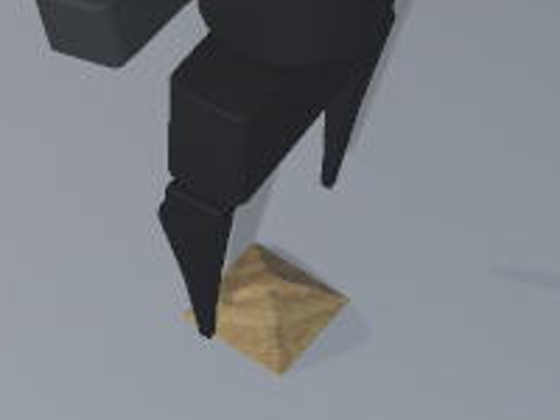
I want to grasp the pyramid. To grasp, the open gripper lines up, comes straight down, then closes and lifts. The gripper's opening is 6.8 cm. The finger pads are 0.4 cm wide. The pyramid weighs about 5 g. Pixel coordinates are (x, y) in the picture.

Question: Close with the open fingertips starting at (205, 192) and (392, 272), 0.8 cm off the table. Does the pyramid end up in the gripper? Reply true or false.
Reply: false
